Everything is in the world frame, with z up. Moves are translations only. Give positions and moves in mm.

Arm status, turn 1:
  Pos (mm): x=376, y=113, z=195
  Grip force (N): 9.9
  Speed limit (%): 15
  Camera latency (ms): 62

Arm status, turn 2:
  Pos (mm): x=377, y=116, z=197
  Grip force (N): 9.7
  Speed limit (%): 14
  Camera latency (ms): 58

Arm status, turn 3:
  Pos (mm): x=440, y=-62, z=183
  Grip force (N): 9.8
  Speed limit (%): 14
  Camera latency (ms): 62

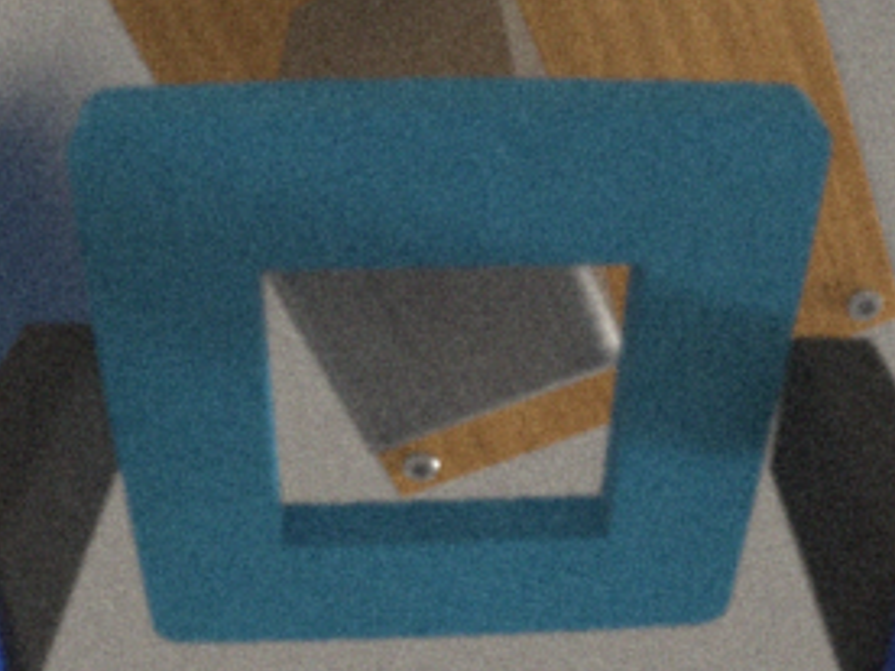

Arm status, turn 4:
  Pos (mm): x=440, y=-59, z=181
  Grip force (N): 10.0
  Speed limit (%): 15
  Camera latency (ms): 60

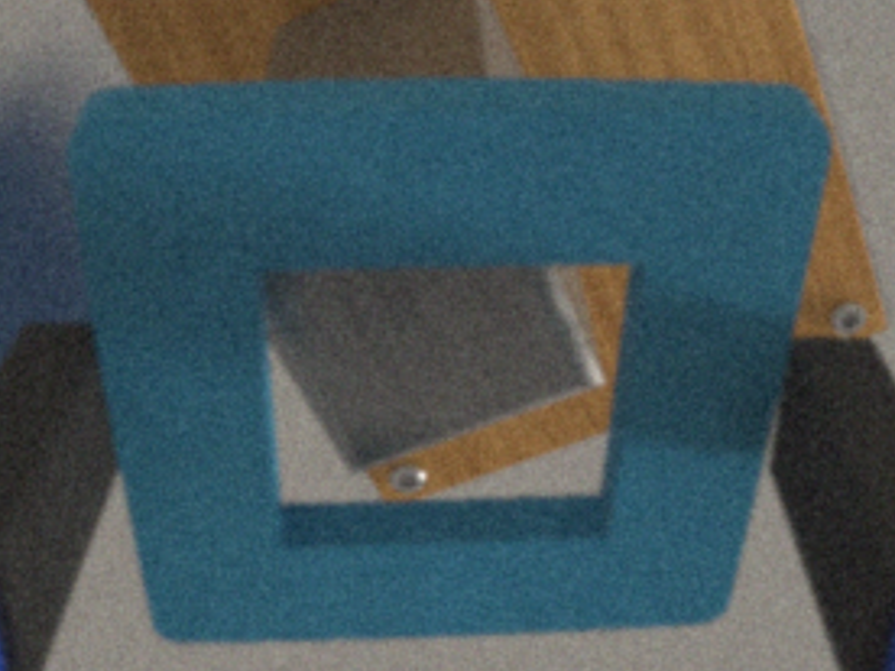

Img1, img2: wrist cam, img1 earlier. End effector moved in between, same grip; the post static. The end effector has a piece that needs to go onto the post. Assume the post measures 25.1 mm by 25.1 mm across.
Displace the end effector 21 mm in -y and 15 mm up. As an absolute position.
x=440, y=-80, z=196
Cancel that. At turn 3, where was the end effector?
x=440, y=-62, z=183
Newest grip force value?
10.0 N
